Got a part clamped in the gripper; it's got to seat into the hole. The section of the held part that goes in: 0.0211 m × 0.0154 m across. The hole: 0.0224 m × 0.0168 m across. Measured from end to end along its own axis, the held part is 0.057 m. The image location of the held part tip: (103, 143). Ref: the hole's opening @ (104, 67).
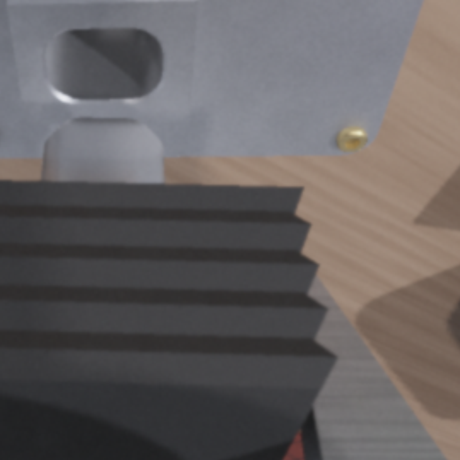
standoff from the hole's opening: 17.5 mm
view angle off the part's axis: 43.9 deg
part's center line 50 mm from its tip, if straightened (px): (92, 393)
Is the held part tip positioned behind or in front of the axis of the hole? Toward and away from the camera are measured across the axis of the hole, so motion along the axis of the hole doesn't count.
behind
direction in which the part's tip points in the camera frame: [0.03, -0.79, 0.61]
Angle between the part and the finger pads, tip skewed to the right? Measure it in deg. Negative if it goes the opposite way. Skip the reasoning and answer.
+1.9
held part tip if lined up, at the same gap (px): (101, 130)
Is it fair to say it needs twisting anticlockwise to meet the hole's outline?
Yes
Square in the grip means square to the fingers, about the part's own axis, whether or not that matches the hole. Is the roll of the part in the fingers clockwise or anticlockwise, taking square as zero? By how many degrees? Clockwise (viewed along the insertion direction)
anticlockwise, 0.1 deg
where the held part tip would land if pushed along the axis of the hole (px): (106, 81)
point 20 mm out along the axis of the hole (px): (101, 140)
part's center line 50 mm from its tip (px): (97, 394)
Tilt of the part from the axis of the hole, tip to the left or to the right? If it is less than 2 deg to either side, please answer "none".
none
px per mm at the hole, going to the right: 5.2
